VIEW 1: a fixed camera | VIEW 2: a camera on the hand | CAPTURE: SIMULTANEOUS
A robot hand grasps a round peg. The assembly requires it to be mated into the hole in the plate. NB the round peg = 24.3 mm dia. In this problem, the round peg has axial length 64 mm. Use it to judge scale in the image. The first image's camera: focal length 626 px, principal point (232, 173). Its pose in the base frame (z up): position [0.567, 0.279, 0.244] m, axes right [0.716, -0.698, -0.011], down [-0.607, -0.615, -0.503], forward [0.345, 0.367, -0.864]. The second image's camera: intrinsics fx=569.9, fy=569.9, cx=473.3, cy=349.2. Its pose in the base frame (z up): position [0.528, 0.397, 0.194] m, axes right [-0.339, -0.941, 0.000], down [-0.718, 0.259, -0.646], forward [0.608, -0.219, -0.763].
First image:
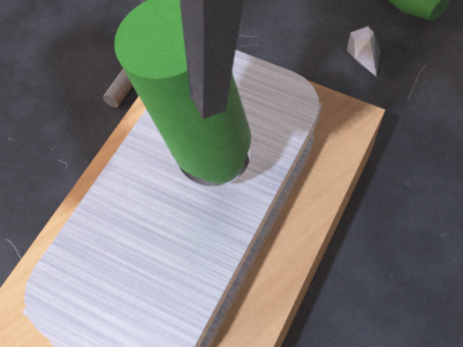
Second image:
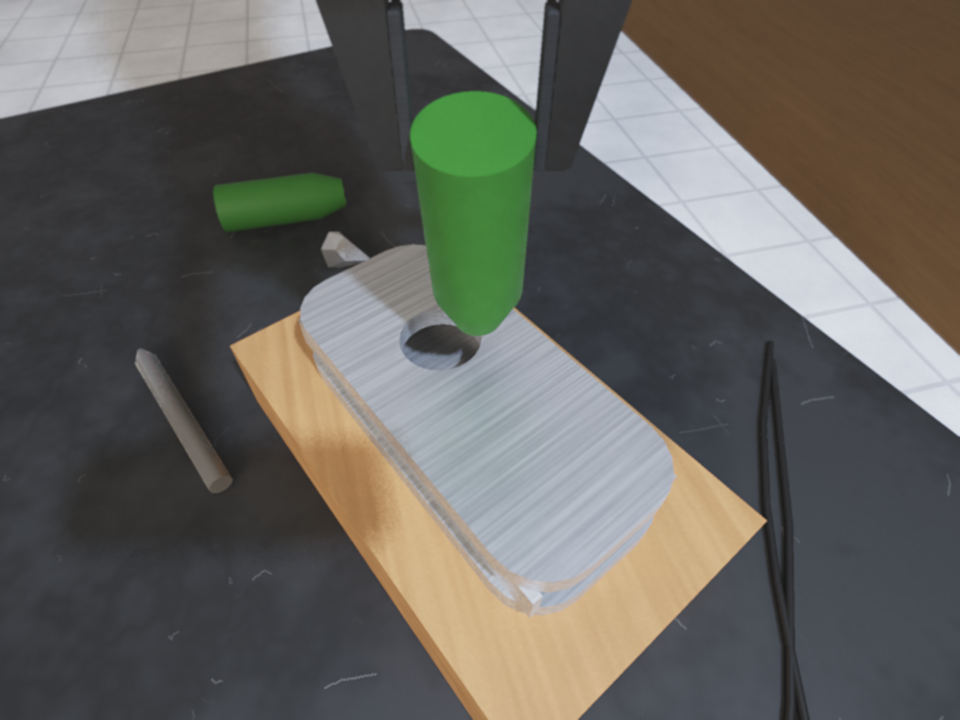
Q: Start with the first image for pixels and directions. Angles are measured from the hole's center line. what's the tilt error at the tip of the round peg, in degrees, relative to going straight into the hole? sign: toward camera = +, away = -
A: -2°

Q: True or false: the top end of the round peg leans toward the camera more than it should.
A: True

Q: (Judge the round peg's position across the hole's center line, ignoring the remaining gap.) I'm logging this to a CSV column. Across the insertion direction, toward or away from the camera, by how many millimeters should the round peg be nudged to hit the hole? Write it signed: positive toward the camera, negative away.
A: -12

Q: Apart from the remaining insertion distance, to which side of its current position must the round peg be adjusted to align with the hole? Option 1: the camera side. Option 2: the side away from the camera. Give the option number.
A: 2

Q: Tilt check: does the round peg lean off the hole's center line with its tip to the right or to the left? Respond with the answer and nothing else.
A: right

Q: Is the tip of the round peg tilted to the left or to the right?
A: The tip is tilted to the right.
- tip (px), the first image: (220, 163)
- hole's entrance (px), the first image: (213, 154)
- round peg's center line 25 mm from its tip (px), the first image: (203, 123)
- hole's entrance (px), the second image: (440, 338)
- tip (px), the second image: (478, 314)
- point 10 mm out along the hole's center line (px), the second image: (438, 315)
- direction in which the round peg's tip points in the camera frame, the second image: [0.02, 0.50, 0.87]
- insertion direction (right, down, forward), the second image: [0.00, 0.65, 0.76]
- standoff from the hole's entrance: 13 mm
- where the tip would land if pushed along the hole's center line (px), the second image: (477, 343)
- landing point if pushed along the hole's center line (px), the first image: (221, 183)

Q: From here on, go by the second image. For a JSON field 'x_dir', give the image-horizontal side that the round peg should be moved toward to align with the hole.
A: left

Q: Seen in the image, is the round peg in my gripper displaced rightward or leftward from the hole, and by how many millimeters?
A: Rightward, 12 mm
